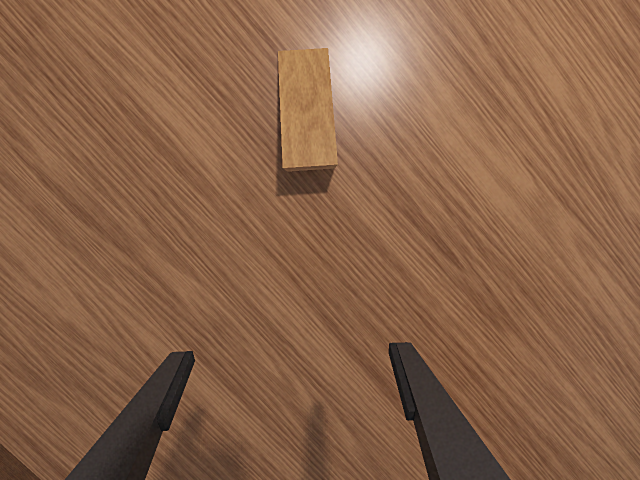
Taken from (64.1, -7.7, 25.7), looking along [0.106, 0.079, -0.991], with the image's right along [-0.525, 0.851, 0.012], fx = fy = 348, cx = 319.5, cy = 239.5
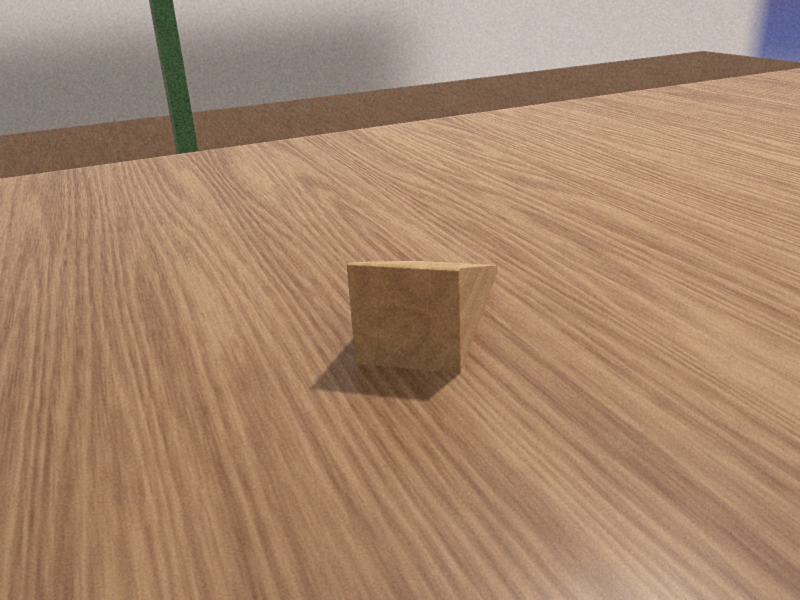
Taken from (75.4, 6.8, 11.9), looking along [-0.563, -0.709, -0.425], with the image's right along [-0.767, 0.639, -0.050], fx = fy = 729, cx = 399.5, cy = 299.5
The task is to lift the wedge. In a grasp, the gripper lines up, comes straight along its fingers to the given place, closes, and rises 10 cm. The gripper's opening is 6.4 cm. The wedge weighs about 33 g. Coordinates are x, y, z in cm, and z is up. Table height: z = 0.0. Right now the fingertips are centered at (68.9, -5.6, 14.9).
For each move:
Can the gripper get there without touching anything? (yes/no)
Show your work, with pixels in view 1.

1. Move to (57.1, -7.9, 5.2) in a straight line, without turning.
Path of the gripper's tip: (291, 351) to (375, 85)
Height above the table: 14.9 cm to 5.2 cm
Nothing is in the way.
Answer: yes
